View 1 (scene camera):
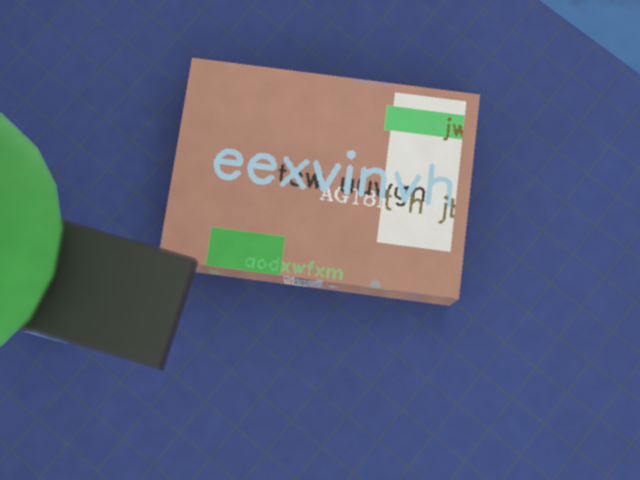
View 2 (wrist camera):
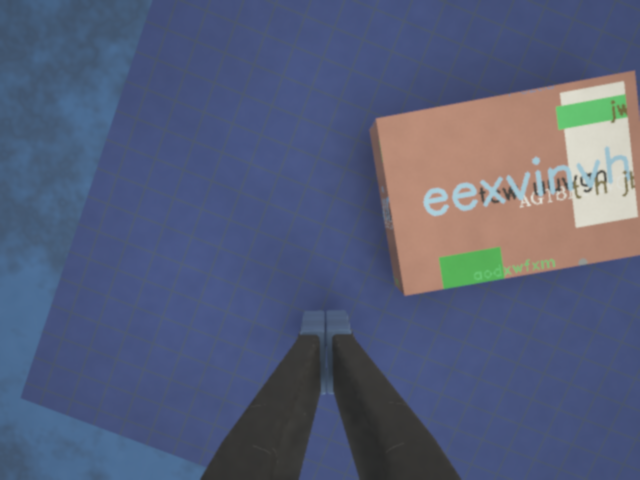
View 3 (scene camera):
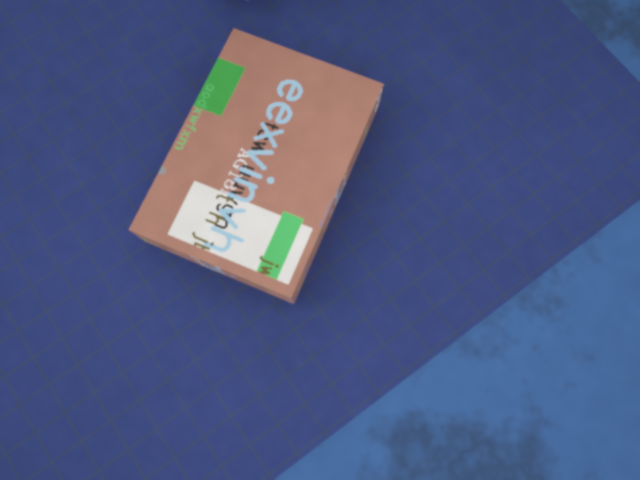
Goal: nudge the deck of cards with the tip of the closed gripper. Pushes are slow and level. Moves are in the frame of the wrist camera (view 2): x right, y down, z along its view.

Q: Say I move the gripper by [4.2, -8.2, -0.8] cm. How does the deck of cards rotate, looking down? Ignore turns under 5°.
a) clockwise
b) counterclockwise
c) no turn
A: a
